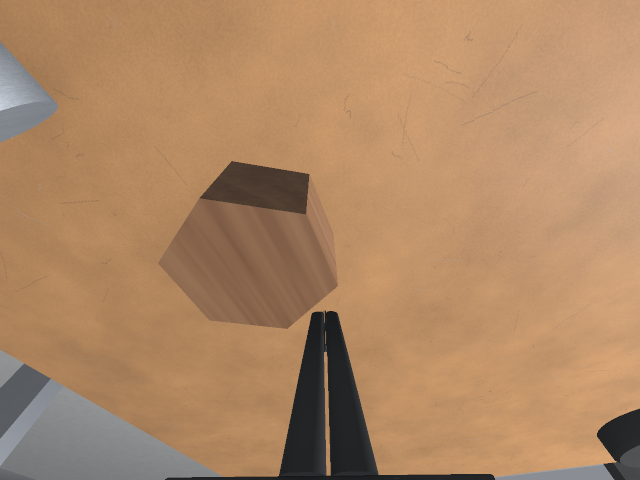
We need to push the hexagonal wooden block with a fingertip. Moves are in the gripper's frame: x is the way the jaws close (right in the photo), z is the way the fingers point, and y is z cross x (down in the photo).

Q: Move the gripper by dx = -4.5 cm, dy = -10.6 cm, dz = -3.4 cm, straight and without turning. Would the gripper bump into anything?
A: Yes

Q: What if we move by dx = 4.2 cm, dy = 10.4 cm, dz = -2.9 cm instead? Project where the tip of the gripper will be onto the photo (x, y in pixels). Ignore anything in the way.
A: (388, 451)
